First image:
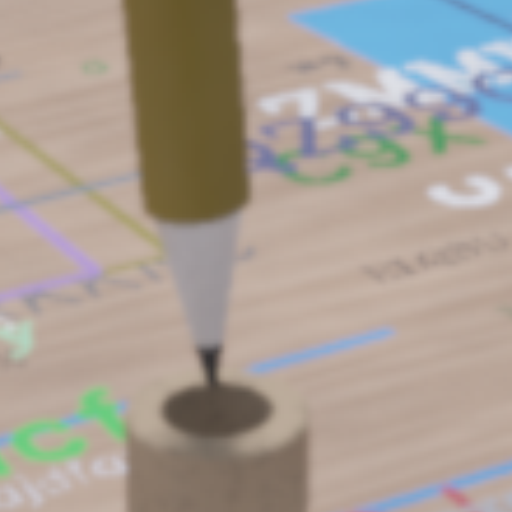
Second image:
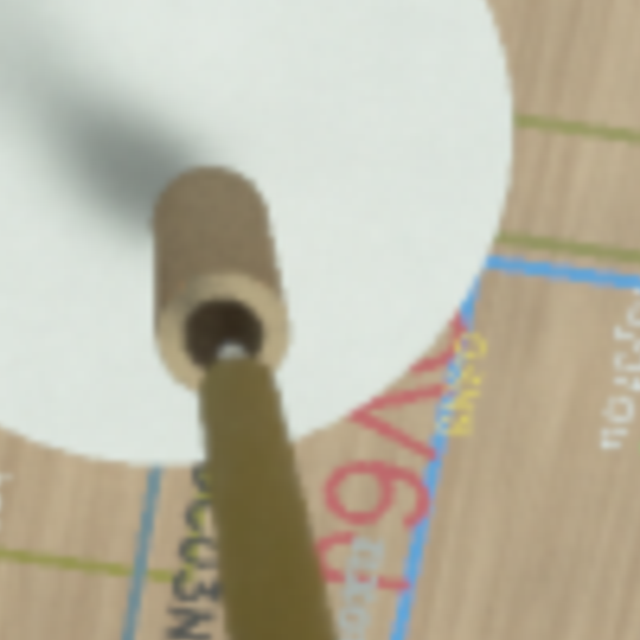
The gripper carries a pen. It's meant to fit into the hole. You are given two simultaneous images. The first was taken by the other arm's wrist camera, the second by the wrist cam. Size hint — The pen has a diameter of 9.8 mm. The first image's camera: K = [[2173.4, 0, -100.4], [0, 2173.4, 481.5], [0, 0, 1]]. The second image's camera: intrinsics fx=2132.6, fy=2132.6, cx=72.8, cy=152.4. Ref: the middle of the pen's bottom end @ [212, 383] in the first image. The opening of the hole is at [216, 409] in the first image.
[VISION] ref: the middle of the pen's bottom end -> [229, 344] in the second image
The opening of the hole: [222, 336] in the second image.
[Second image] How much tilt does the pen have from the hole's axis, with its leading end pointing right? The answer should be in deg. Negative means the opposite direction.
-1
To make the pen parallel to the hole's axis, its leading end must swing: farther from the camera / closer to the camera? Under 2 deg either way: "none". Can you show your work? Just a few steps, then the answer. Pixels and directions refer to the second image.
If it were straight, the pen would be seen about 23° from end-on
It's seen about 18° from end-on
Its rear end leans 23 - 18 = 5° closer to the camera, so its leading end points farther from the camera
Final answer: Closer
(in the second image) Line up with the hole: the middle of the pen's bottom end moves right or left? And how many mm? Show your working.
Leading end at [229, 344], hole at [222, 336]
Gap along the axis ≈ 2.5 mm
Pushed straight in, it lands at [228, 336]
Its miss has a component of 5.2 px right
Scale that way ≈ 7.82 px/mm
Offset = 5.2 / 7.82 = 0.7 mm
Final answer: 0.7 mm left
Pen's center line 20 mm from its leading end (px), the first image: [195, 192]
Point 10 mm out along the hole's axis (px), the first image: [216, 315]
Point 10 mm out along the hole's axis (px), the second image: [226, 367]
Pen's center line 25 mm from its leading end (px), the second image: [241, 411]
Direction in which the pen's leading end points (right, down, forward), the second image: [0.02, -0.22, 0.97]
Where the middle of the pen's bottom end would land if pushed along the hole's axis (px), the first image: [212, 406]
